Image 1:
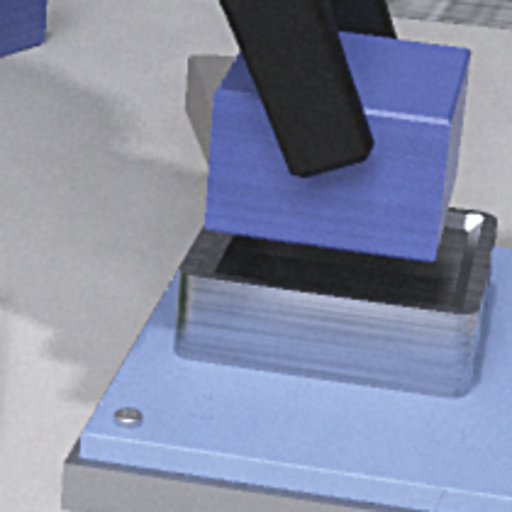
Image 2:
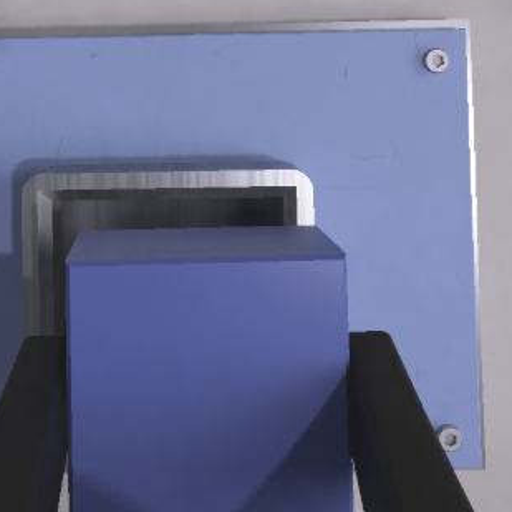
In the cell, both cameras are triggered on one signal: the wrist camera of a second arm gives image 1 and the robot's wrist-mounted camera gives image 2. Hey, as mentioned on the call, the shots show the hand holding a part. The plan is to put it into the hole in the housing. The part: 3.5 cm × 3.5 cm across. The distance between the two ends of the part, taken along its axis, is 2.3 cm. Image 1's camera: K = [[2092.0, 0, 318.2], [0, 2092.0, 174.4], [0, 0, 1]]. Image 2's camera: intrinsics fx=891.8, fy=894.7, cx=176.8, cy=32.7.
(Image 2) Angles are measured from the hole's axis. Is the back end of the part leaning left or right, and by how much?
Right, 3°
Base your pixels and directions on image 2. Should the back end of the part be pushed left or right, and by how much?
Left, 3°
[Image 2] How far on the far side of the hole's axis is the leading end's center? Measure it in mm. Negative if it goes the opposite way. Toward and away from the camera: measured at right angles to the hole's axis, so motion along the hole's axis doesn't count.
1
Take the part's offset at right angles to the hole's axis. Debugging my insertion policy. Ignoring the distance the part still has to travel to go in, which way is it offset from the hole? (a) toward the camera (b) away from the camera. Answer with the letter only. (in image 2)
b
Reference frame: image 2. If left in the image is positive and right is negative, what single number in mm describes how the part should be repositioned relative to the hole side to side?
+5 mm
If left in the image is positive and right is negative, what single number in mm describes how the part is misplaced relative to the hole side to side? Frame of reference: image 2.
-5 mm
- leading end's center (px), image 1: (335, 204)
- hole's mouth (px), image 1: (346, 242)
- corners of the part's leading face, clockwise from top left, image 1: (249, 152), (452, 180), (430, 262), (208, 231)
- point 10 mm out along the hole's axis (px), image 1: (352, 183)
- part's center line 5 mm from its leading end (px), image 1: (338, 175)
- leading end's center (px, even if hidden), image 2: (200, 346)
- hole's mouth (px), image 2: (169, 320)
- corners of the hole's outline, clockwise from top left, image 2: (50, 202), (284, 198), (290, 439), (53, 442)
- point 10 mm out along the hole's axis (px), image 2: (166, 338)
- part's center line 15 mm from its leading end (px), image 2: (206, 381)
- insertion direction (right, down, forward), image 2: [0.03, 0.05, 1.00]
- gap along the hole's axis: 8 mm
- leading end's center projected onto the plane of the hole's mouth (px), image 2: (200, 331)
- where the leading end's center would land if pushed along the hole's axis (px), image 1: (330, 251)
